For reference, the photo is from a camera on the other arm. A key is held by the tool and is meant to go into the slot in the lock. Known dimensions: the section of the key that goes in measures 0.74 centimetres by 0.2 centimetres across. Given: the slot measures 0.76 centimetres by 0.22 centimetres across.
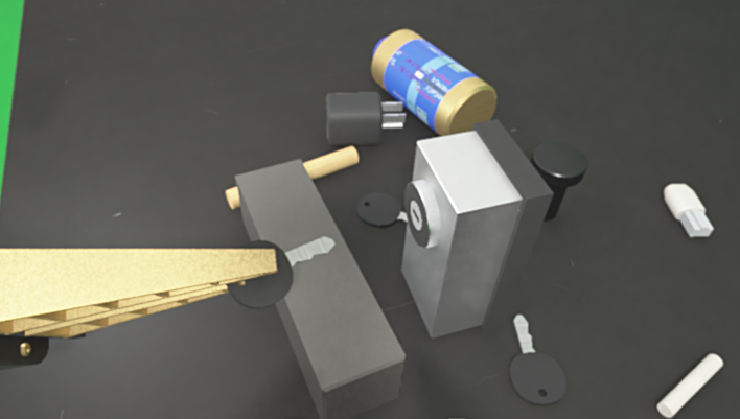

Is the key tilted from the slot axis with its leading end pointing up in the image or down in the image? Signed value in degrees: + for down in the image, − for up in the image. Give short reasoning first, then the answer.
Leading end at [333, 242]
30 mm back along its center line: [270, 269]
If it were straight, that would be at [262, 257]
The difference has a component of 12.2 px down in the image
At about 2.46 px/mm, that's 12.2 / 2.46 = 5.0 mm
Its rear end leans asin(5.0 / 30) = 10° that way, so its leading end points up in the image
Answer: -10
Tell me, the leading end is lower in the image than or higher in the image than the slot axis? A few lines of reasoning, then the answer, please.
Leading end at [333, 242], slot at [416, 215]
Gap along the axis ≈ 38.8 mm
Pushed straight in, it lands at [417, 223]
Its miss has a component of 8.7 px down in the image
Scale that way ≈ 2.25 px/mm
Offset = 8.7 / 2.25 = 3.9 mm
Answer: lower
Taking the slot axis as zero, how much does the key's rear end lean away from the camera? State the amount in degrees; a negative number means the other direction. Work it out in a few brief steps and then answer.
If it were straight, the key would be seen about 81° from end-on
It's seen about 64° from end-on
Its rear end leans 81 - 64 = 17° toward the camera, so its leading end points away from the camera
Answer: -17
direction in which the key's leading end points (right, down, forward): [0.79, -0.31, 0.52]
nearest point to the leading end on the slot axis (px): [331, 233]
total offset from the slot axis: 3.9 mm
